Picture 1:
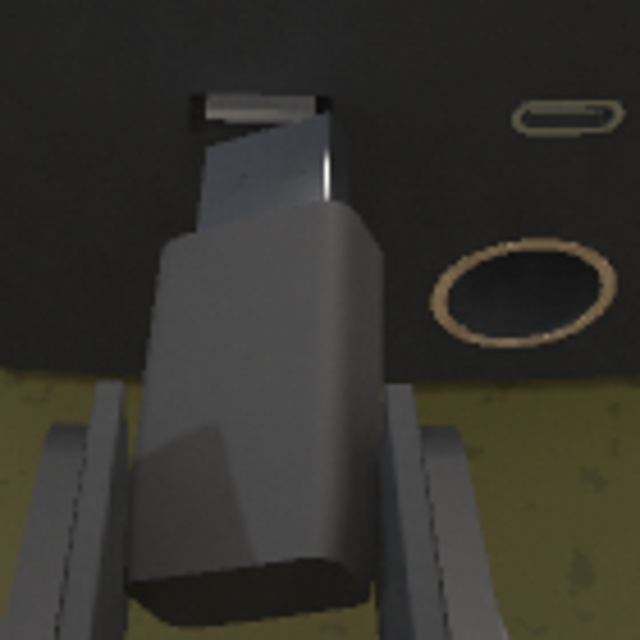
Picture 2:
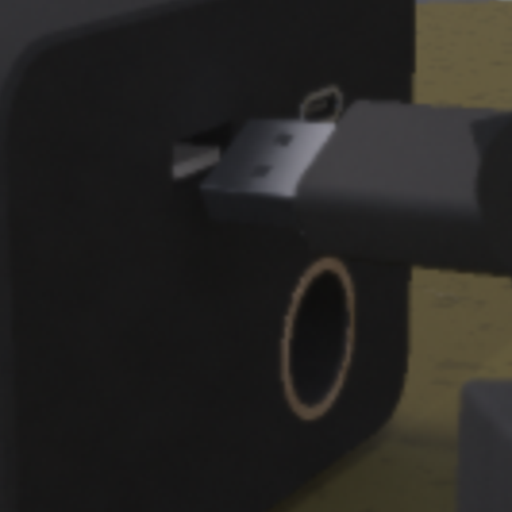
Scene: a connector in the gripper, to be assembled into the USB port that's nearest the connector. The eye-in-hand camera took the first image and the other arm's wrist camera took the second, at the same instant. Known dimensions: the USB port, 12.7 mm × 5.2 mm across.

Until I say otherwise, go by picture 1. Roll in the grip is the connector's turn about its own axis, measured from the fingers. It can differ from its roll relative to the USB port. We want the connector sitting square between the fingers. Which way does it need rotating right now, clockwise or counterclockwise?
It needs rotating clockwise, by 26°.

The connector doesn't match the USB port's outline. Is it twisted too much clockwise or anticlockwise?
anticlockwise

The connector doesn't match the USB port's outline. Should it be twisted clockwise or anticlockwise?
clockwise

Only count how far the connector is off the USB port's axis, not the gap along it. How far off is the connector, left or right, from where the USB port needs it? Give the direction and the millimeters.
2 mm right

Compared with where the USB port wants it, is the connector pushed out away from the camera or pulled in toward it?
Pushed out

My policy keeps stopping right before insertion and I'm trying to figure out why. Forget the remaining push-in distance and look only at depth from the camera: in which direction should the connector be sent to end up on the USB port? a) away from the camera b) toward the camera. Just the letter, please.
b

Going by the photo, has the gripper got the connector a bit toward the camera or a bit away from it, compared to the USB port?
A bit away from the camera, 1 mm.

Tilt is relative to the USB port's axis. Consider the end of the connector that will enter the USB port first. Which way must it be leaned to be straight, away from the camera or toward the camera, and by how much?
Toward the camera, 2°

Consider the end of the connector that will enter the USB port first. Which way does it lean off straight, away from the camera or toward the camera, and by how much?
Away from the camera, 2°

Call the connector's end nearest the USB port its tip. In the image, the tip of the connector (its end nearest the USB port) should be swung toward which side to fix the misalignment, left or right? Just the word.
left

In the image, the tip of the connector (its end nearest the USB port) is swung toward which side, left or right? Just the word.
right

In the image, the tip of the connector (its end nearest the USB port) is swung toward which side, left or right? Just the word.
right
